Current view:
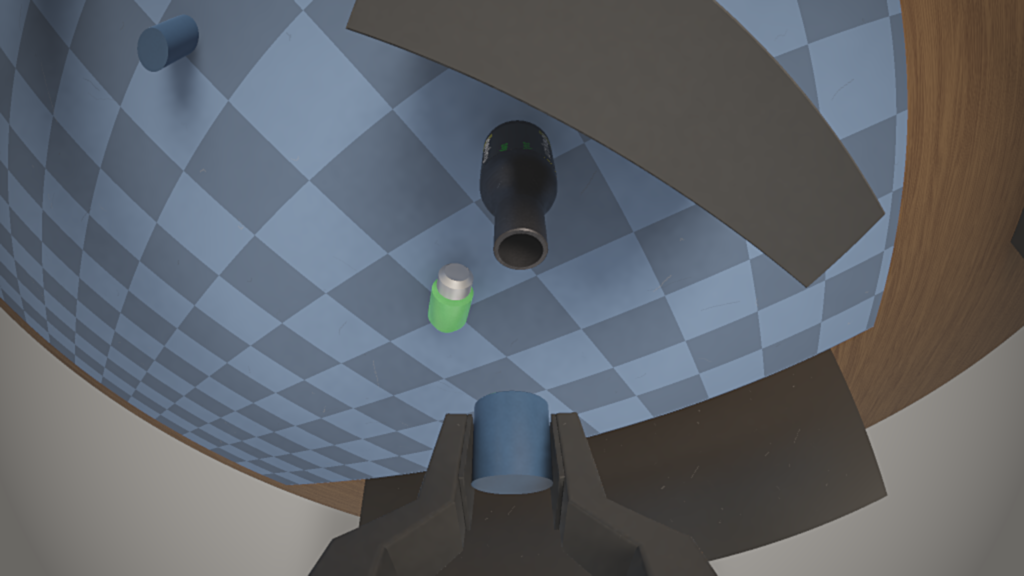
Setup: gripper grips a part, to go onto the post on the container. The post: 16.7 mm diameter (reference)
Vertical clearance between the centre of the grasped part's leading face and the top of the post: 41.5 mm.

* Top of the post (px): (520, 250)
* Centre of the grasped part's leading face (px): (511, 407)
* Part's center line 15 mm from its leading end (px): (511, 459)
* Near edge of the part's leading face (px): (510, 390)
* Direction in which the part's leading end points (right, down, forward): [-0.01, -0.73, 0.68]
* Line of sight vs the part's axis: 64.5°
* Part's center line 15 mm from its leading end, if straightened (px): (511, 458)
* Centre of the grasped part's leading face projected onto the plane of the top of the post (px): (510, 295)
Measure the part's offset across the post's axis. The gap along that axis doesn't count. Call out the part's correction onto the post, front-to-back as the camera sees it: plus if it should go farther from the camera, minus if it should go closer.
-20 mm
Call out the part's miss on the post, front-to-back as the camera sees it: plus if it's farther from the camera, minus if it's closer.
+20 mm
